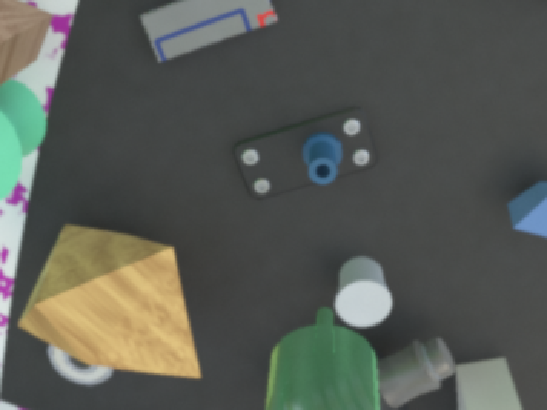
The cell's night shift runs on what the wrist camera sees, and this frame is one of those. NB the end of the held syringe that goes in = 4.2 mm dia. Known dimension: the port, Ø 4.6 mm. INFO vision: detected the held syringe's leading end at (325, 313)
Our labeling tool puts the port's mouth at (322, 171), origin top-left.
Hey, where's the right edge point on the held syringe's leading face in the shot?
(333, 313)
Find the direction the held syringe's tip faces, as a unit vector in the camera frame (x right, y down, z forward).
[0.03, -0.59, 0.80]
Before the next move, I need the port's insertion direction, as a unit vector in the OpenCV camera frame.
[0.00, -0.57, 0.82]
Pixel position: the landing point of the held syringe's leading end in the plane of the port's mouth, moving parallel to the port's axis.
(322, 178)
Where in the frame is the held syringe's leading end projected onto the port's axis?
(325, 303)
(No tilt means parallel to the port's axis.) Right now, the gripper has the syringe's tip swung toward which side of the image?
Right
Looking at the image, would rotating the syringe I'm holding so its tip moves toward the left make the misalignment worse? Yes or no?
No
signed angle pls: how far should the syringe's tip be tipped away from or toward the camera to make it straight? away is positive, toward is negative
+1.7°
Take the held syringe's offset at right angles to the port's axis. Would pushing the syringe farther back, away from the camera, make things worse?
Yes
